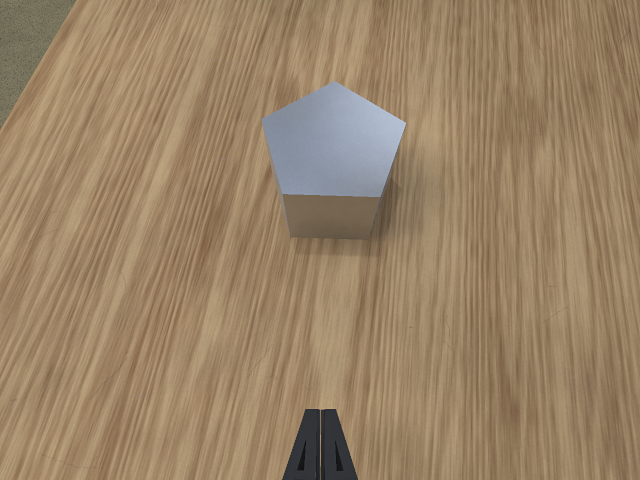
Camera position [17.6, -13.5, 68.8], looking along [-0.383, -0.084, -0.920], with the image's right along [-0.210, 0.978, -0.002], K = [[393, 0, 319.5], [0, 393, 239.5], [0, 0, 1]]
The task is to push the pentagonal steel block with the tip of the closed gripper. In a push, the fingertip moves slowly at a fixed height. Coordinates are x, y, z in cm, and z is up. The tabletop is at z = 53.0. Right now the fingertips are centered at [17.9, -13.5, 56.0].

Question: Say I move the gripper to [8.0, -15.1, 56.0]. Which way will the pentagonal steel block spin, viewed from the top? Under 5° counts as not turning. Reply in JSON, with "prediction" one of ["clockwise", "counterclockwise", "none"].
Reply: {"prediction": "none"}

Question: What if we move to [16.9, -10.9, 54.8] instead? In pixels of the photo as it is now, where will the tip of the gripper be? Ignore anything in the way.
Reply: [403, 400]

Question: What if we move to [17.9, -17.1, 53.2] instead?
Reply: [226, 393]
